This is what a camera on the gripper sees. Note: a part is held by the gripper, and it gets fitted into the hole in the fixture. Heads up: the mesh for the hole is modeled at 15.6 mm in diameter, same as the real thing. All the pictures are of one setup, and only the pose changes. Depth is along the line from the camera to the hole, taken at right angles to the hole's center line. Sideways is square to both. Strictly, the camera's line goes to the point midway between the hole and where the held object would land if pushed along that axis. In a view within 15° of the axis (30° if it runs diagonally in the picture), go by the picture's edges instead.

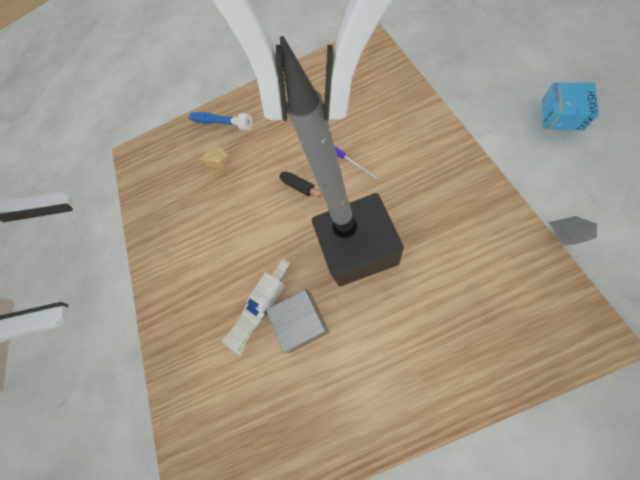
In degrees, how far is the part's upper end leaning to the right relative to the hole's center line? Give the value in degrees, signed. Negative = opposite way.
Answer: -1.4
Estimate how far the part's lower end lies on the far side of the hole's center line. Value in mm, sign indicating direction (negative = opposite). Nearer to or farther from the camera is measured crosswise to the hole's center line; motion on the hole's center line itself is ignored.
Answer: 3
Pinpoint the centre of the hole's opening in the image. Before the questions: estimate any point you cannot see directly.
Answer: [344, 226]
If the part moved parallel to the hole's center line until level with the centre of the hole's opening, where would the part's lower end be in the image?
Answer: [344, 223]

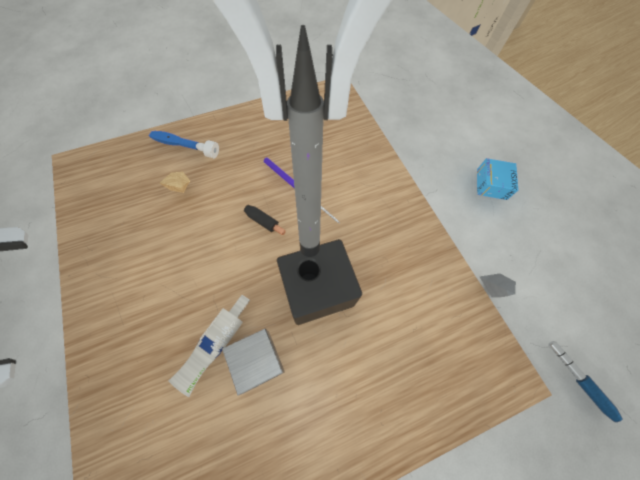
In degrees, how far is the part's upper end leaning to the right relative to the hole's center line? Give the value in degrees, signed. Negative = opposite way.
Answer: -0.4
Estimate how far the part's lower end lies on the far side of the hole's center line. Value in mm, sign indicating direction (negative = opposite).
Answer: 9
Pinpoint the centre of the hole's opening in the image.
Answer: [308, 269]
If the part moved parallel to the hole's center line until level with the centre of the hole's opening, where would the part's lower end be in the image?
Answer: [310, 258]

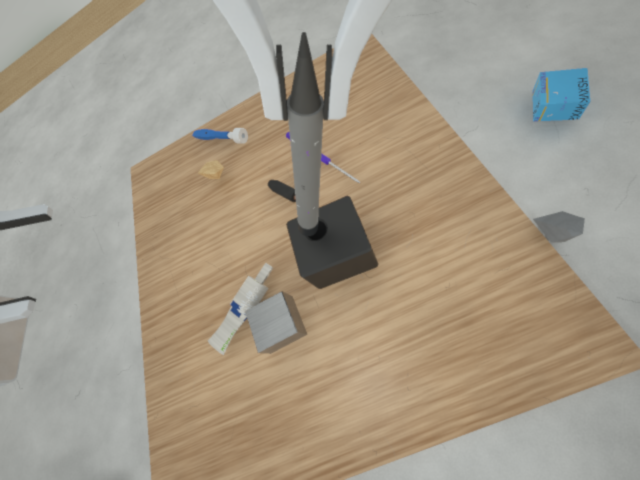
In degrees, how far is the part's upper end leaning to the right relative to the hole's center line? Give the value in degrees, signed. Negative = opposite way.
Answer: 15.3
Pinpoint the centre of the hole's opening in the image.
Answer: [315, 229]
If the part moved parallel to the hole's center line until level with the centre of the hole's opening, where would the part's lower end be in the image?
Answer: [310, 230]

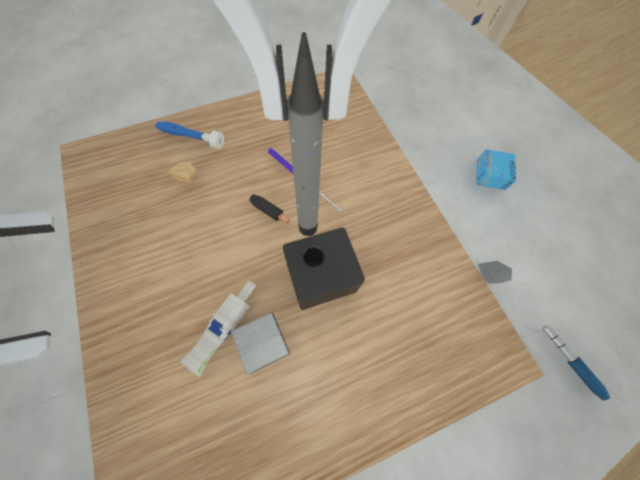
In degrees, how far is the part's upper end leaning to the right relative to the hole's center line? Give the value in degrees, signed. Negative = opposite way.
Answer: 0.0
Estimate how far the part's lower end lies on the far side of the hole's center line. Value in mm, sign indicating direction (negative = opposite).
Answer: 13
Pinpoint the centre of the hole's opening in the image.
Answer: [313, 256]
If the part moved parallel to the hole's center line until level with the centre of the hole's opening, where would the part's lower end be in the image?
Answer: [308, 240]

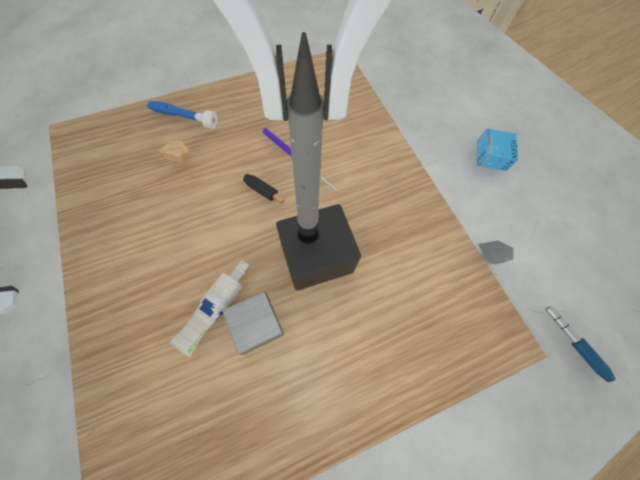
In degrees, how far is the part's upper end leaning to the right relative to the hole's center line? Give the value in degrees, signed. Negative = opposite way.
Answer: 0.0
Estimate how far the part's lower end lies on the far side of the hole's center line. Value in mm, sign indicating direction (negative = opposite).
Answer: 0
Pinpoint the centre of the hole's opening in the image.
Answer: [308, 232]
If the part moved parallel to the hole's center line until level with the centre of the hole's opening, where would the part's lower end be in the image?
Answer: [308, 232]
